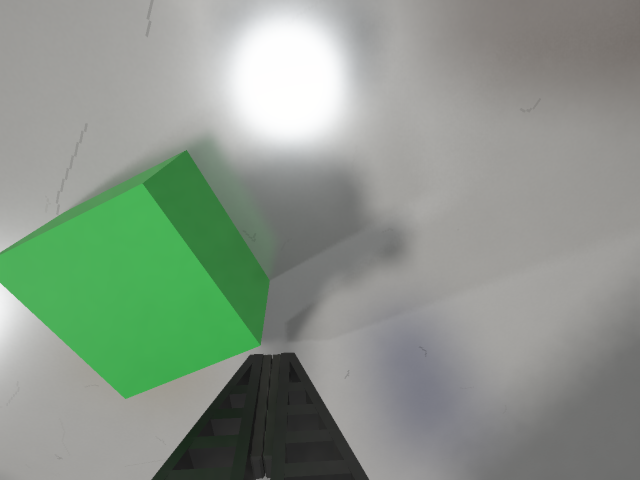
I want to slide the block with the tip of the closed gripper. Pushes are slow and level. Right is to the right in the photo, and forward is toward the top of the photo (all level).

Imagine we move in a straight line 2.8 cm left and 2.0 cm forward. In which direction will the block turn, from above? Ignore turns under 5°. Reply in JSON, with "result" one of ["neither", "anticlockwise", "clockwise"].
{"result": "clockwise"}

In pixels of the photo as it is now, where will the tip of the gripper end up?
(157, 309)

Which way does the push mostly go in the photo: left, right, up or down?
left
